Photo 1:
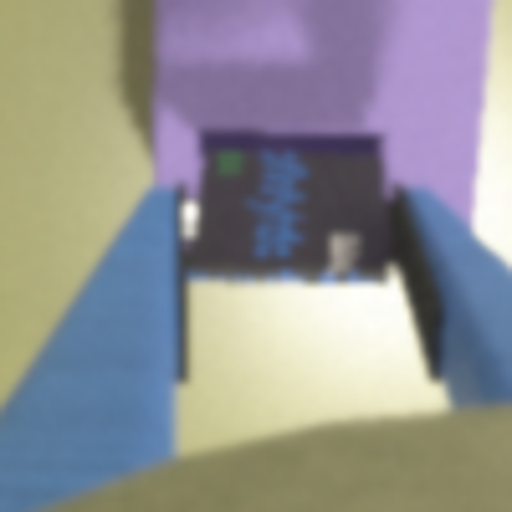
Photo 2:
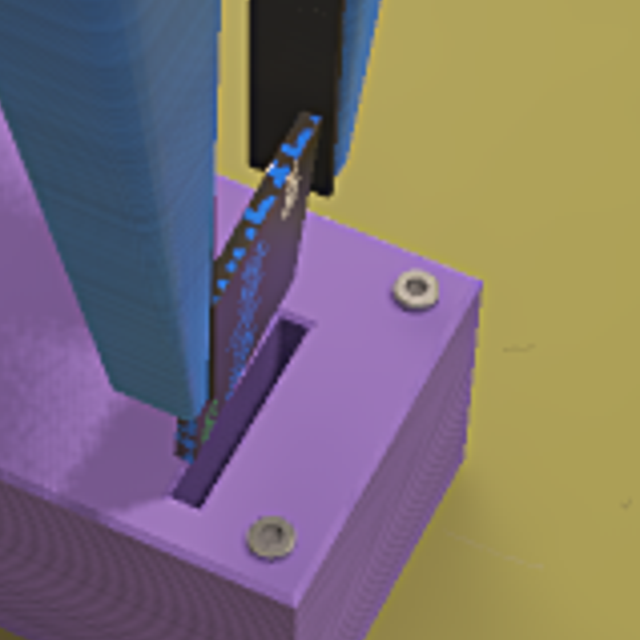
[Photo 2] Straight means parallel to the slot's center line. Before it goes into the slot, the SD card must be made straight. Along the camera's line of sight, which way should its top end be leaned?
Away from the camera
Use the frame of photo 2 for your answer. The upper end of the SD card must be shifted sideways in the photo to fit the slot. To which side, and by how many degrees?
Left, 4.5°
